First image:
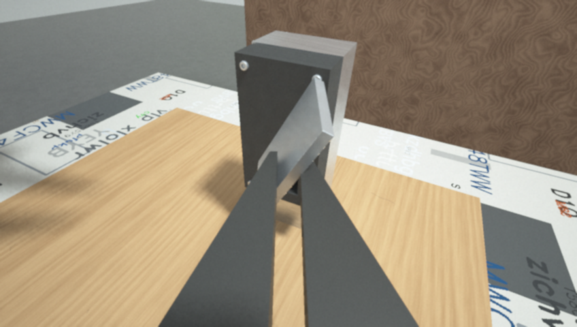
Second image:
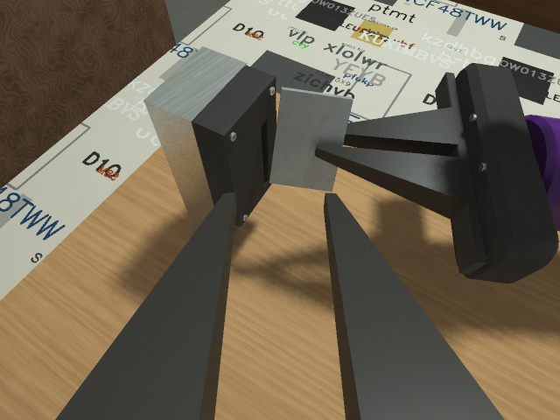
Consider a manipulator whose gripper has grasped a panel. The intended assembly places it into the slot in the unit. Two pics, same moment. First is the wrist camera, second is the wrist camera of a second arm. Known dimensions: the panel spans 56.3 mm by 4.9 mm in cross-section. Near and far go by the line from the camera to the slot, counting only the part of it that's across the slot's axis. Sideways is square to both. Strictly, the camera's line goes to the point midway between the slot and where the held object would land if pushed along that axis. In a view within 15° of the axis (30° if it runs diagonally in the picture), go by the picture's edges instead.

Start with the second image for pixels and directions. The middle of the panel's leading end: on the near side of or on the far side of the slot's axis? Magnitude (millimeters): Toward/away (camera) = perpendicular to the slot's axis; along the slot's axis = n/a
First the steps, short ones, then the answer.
The second image: leading end at [275, 137], slot at [265, 156]
The first image: leading end at [287, 126], slot at [295, 156]
Let g be the gap along the axis, d the offset away from the second image's camera, and s the offset downward in the second image
s ≈ -12.4 mm
In the second image it looks 0.6 mm out along the axis: 0.94 g + 0.35 d + 0.01 s = 0.6
In the first image it looks -12.0 mm across the axis (right is positive): 0.88 d - 0.47 s = -12.0
Solving: g = 8.3 mm, d = -20.3 mm
So: 20.3 mm to the near side

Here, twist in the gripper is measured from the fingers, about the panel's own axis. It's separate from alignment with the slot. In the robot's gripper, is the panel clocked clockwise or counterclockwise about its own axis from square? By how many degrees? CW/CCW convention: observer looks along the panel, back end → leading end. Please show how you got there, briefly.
Across its leading end, its midline runs from [269, 181] to [281, 88]
Square in the fingers, that would run from [271, 166] to [279, 101]
So it's rolled about 29° clockwise
So: 29 degrees clockwise

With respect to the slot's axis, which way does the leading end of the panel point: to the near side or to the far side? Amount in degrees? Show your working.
If it were straight, the panel would be seen about 70° from end-on
It's seen about 89° from end-on
Its back end leans 89 - 70 = 19° to the far side, so its leading end points to the near side
So: 19 degrees to the near side

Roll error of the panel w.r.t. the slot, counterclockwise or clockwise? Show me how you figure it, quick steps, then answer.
Across its leading end, its midline runs from [269, 181] to [281, 88]
Matched to the slot, that would run from [271, 167] to [279, 101]
So it's rolled about 28° clockwise
So: clockwise

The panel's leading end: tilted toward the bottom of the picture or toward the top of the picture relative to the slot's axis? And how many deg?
16 degrees down

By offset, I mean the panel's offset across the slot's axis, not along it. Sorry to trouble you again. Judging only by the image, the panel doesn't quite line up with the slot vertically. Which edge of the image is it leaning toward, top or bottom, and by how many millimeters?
Top, 12.4 mm

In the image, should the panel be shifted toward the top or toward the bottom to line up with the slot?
Toward the bottom
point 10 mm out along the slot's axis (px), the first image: [287, 166]
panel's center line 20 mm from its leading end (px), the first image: [287, 152]
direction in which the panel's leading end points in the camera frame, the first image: [0.00, -0.68, 0.73]
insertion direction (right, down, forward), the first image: [0.40, -0.55, 0.73]
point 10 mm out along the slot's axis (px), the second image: [279, 162]
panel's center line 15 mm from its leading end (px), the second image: [300, 141]
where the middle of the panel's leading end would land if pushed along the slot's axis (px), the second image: [262, 132]
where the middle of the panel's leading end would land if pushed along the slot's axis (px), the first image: [293, 118]
